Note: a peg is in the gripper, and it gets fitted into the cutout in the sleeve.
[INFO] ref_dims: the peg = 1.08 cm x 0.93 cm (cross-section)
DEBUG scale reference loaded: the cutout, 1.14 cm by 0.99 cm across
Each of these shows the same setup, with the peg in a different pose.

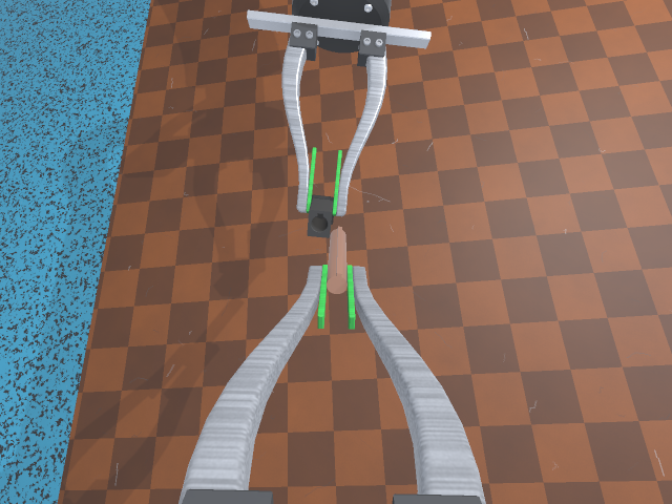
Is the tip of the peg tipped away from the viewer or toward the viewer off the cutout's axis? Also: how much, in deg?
1 degree toward

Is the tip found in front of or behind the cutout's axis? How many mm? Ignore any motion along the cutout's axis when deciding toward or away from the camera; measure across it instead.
3 mm behind

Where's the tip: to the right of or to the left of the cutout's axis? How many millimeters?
12 mm right

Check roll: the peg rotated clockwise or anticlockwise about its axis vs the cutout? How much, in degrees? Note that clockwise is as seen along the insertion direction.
5 degrees clockwise
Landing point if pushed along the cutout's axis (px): (338, 231)
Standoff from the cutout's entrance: 8 mm

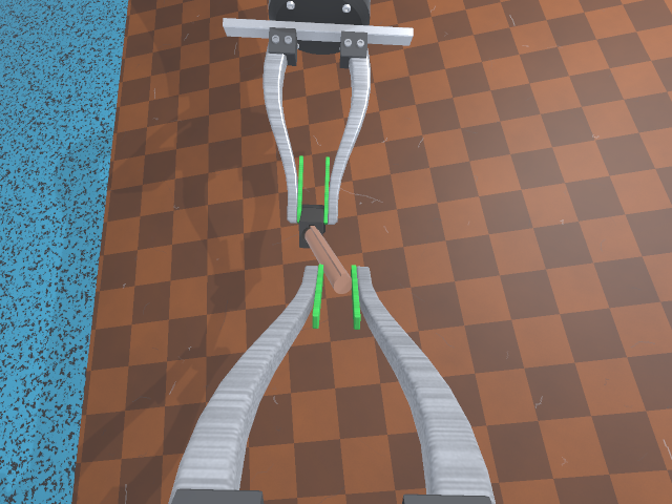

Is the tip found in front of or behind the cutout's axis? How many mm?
1 mm in front

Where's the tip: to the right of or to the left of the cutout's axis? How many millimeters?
1 mm right

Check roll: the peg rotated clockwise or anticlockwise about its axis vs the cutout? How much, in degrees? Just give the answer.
2 degrees anticlockwise
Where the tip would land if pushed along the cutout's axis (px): (312, 233)
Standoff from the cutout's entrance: 3 mm

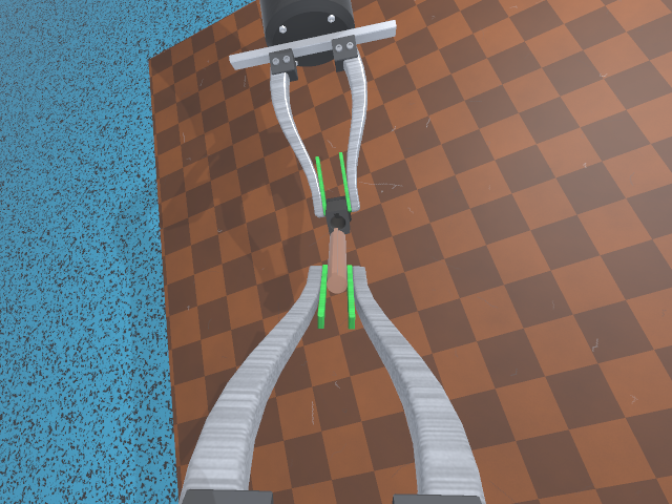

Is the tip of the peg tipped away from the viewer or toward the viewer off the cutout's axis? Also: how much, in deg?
0 degrees

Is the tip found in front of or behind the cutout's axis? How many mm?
0 mm

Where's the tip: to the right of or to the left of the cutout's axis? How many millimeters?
0 mm

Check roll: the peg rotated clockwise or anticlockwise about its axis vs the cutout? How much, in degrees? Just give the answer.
0 degrees
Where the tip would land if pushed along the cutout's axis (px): (337, 223)
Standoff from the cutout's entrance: 25 mm

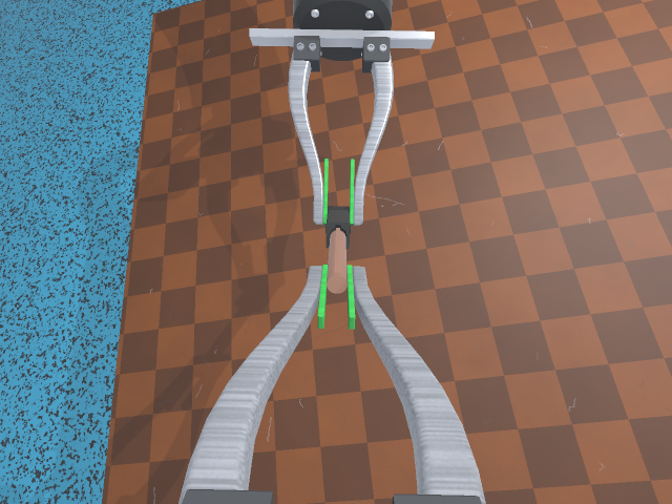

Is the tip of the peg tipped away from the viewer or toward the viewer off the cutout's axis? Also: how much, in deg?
0 degrees

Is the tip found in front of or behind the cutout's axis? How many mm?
0 mm

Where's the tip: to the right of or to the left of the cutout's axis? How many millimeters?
0 mm

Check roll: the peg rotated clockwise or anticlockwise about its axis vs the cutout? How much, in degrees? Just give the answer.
0 degrees
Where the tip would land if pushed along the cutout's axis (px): (337, 235)
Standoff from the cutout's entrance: 3 mm

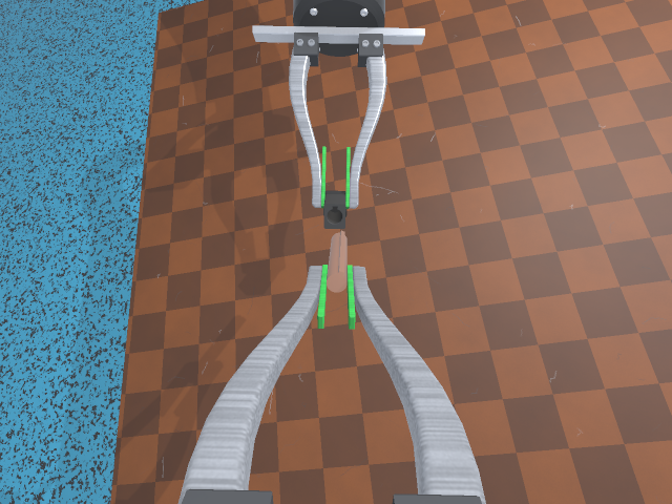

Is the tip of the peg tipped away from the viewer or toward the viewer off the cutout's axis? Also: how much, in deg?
2 degrees away

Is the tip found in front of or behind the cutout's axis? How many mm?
6 mm behind

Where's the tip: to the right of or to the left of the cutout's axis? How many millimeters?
3 mm right

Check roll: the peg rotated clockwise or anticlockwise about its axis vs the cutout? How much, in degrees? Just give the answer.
21 degrees clockwise
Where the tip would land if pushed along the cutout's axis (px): (339, 225)
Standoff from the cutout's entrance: 24 mm

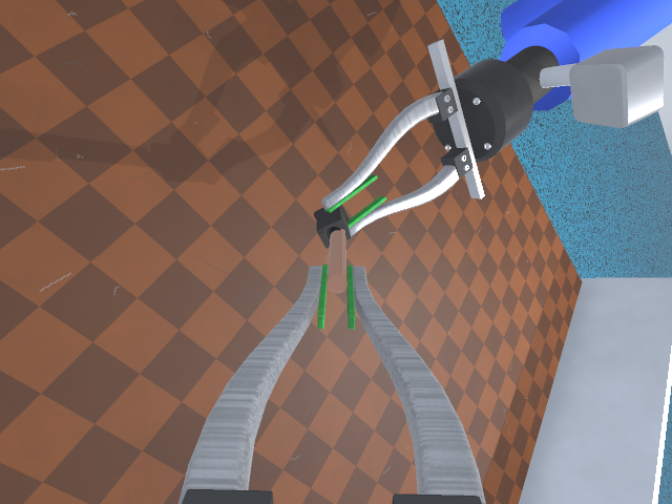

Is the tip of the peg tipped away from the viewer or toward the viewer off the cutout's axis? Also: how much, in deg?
5 degrees away

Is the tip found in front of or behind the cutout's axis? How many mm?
1 mm in front

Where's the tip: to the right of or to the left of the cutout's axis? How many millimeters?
2 mm right

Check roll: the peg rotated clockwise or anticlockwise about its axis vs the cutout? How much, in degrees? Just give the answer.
33 degrees anticlockwise
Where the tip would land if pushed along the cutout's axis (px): (337, 233)
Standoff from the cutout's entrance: 6 mm

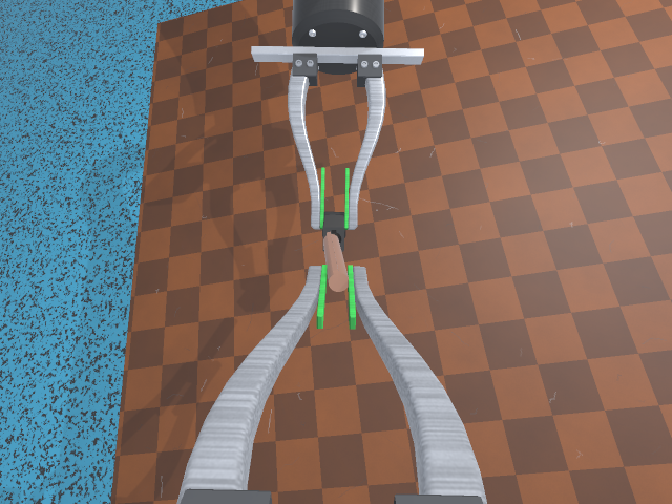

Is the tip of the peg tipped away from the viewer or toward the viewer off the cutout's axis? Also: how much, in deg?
4 degrees away

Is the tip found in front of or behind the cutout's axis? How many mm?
6 mm in front

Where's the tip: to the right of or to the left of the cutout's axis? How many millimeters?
1 mm left

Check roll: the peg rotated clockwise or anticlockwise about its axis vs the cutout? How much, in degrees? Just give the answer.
16 degrees anticlockwise
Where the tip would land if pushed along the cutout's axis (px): (331, 230)
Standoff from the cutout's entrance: 18 mm

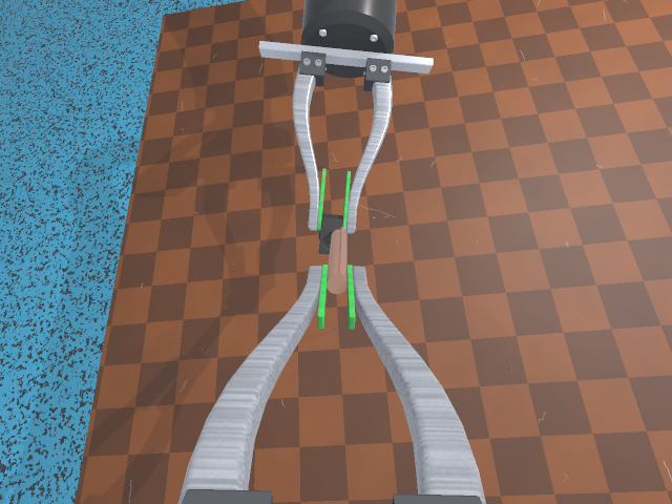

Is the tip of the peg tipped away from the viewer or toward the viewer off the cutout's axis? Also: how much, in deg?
2 degrees toward

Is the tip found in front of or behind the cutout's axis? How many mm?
8 mm in front

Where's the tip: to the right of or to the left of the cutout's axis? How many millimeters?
5 mm right

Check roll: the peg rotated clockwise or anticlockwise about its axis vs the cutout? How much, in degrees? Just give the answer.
20 degrees clockwise
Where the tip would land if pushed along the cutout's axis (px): (339, 230)
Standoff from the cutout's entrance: 11 mm
